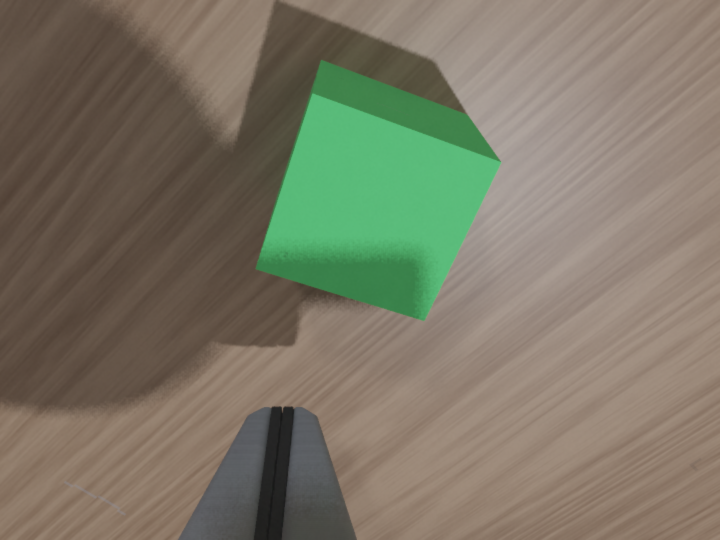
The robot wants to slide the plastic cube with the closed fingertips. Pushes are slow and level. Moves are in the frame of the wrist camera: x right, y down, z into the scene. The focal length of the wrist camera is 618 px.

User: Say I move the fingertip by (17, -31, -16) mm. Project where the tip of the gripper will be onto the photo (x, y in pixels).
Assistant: (402, 197)

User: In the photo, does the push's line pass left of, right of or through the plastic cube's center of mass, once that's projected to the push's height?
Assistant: Right of it

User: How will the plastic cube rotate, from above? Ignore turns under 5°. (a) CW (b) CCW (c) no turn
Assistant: b
